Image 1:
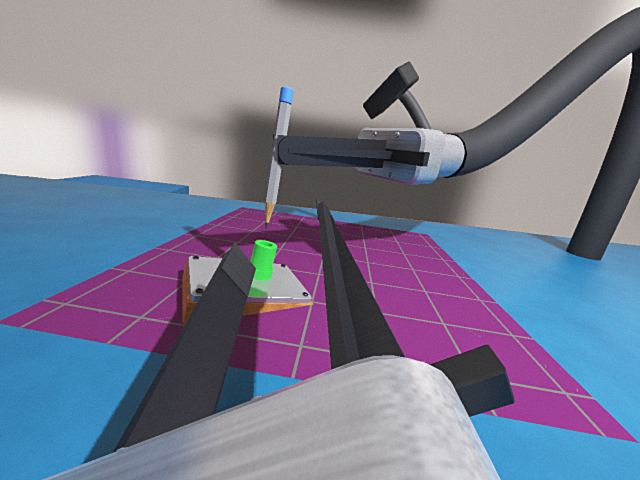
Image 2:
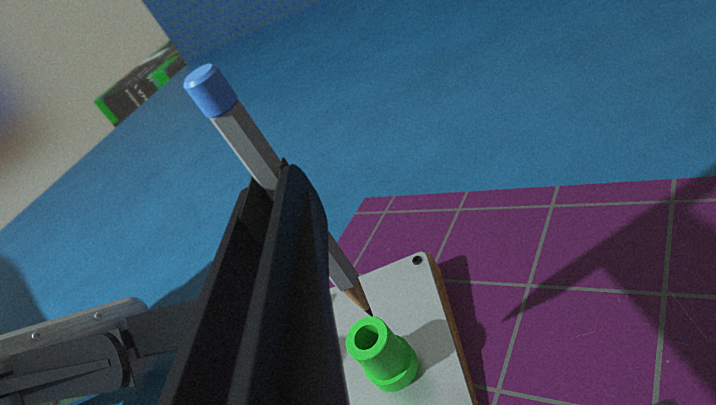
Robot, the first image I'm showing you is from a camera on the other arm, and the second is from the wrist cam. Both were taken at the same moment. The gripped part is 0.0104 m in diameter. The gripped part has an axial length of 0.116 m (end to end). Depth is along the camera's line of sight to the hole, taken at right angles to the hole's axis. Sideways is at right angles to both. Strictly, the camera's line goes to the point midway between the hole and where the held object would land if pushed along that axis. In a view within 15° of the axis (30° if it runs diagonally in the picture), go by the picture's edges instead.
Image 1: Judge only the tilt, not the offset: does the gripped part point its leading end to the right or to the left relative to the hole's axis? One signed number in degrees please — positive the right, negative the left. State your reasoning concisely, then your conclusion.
Leading end at [266, 228]
50 mm back along its center line: [274, 172]
If it were straight, that would be at [279, 173]
The difference has a component of 5.2 px to the left
At about 1.19 px/mm, that's 5.2 / 1.19 = 4.4 mm
Its rear end leans asin(4.4 / 50) = 5° that way, so its leading end points to the right
Answer: +5

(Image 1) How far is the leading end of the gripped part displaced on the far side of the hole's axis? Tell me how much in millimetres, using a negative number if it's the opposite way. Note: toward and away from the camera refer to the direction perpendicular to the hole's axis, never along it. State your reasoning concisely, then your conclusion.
Image 1: leading end at [266, 228], hole at [266, 243]
Image 2: leading end at [372, 315], hole at [366, 337]
Let g be the gap along the axis, d the offset away from image 1's camera, and s the offset to the right in image 1
s ≈ -3.4 mm
In image 1 it looks 13.3 mm out along the axis: 0.96 g + 0.29 d = 13.3
In image 2 it looks 4.4 mm out along the axis: 0.6 g - 0.6 d - 0.53 s = 4.4
Solving: g = 11.6 mm, d = 7.3 mm
Answer: +7.3
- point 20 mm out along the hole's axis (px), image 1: [271, 222]
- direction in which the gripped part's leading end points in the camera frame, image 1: [-0.19, 0.95, 0.24]
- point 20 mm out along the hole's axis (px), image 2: [345, 314]
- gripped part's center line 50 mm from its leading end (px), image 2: [314, 235]
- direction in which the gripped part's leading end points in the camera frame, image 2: [0.42, 0.69, 0.59]
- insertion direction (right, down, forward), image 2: [0.43, 0.62, 0.65]
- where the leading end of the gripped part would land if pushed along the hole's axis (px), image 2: [383, 328]
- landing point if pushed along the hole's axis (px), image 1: [263, 240]

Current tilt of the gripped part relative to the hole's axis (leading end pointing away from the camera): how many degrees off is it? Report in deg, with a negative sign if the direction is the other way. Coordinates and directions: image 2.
-3
